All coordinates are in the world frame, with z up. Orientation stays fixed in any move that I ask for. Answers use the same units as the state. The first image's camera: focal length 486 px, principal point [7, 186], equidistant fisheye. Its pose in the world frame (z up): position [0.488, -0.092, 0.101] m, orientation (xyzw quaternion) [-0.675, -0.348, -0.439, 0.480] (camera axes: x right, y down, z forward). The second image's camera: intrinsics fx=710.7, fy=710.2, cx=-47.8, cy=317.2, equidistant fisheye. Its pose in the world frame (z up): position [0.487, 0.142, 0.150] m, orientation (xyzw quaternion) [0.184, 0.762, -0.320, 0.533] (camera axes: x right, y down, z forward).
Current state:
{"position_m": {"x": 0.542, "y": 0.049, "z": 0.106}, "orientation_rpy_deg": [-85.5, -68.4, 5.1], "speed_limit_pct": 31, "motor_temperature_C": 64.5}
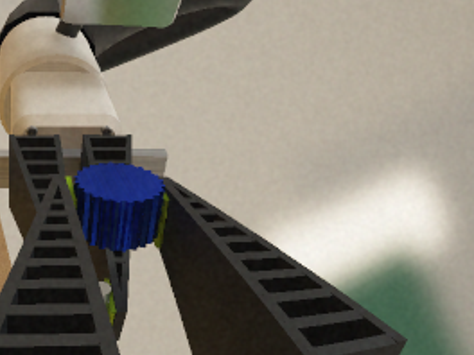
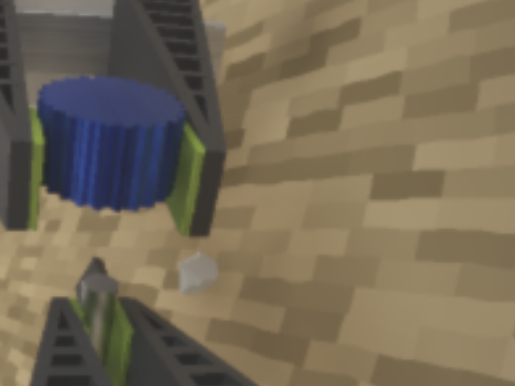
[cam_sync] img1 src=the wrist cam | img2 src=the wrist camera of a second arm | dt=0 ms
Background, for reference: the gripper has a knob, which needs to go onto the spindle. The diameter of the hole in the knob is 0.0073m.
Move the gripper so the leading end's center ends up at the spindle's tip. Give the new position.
{"x": 0.562, "y": 0.053, "z": 0.096}
